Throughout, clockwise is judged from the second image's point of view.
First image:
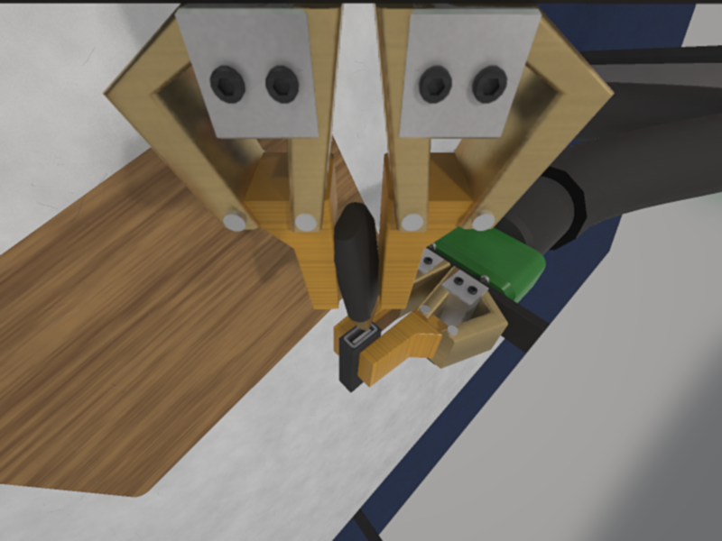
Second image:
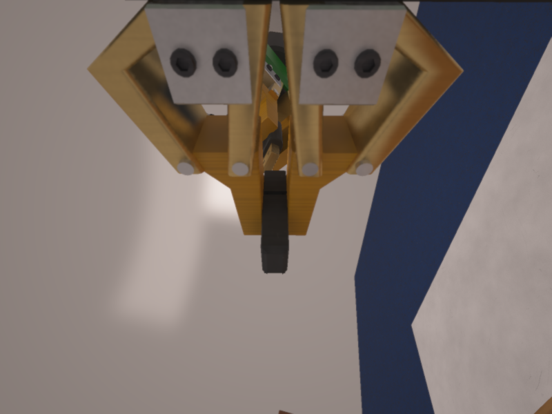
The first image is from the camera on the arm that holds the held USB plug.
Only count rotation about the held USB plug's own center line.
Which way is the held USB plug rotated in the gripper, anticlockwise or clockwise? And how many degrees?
anticlockwise, 21°
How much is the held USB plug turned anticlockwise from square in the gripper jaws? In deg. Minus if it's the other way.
21
